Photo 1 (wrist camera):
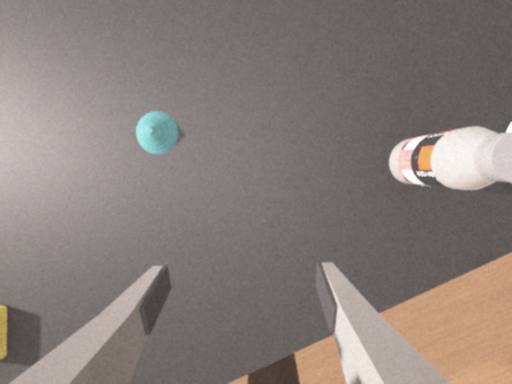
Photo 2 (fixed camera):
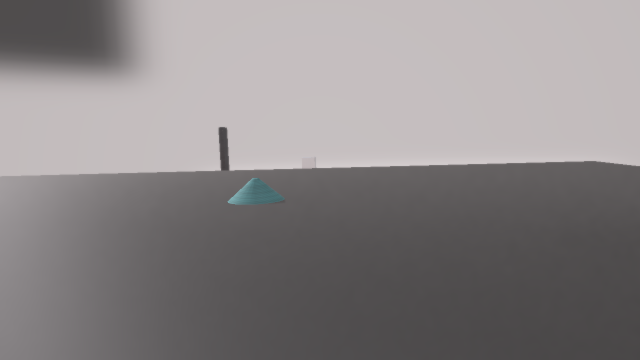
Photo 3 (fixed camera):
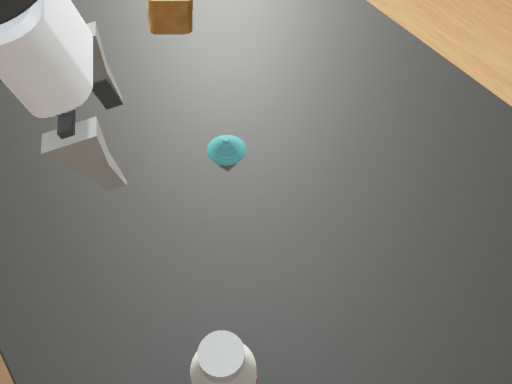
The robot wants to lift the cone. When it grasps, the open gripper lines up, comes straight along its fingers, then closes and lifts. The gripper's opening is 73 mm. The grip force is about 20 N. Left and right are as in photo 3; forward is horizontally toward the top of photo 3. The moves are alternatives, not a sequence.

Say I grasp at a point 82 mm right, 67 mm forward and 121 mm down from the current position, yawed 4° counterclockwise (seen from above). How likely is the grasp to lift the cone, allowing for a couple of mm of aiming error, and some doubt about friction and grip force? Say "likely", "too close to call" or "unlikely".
unlikely

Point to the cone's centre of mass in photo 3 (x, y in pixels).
(226, 147)

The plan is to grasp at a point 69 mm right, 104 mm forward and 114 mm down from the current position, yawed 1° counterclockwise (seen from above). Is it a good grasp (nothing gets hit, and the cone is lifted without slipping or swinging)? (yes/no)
no
